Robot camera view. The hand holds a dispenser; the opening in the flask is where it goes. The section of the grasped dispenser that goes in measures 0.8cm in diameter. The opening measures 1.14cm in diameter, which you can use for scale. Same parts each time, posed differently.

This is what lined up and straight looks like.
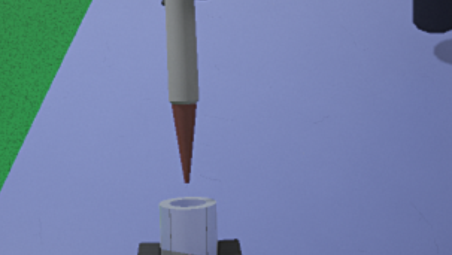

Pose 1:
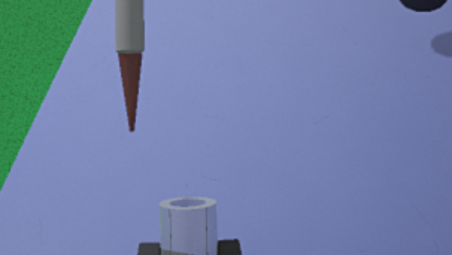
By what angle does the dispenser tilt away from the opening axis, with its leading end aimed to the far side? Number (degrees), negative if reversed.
2

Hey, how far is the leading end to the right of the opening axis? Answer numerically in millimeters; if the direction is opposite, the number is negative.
-16.5

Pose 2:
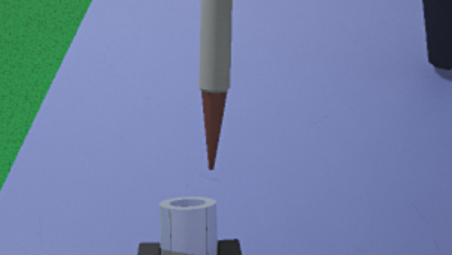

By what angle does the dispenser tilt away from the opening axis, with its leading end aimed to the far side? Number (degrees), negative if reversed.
9

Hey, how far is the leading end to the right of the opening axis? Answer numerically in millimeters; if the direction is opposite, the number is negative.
7.5

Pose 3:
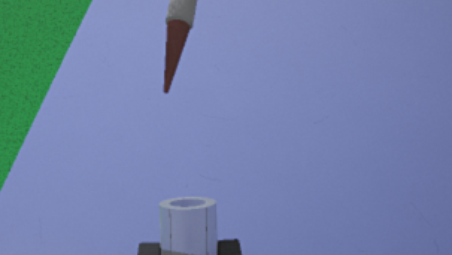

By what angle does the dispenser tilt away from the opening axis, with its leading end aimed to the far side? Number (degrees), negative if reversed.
-28

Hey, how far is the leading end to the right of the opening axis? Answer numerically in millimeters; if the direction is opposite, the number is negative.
-5.4

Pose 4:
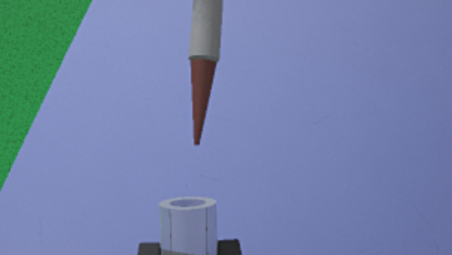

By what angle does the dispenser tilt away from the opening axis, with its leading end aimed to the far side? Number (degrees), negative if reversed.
-13

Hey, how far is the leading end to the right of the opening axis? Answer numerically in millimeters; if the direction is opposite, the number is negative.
3.2

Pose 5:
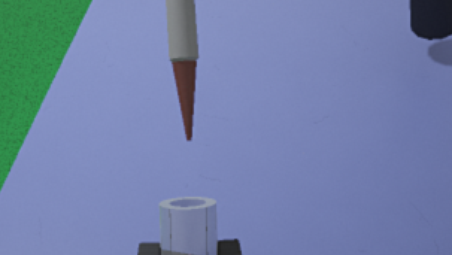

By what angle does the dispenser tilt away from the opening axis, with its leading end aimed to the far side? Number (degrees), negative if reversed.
-4

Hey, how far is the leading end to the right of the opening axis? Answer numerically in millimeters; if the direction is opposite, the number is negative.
1.2

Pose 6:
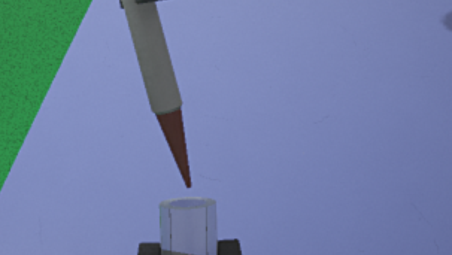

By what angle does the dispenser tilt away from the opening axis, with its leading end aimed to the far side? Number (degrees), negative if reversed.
9

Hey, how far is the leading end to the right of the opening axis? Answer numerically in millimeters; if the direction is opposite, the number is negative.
0.7

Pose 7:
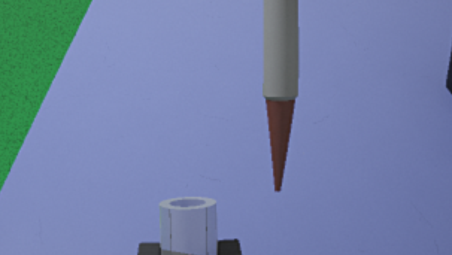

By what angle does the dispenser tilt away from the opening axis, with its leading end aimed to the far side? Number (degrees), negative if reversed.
3

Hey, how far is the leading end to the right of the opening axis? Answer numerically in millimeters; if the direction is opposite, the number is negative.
25.7
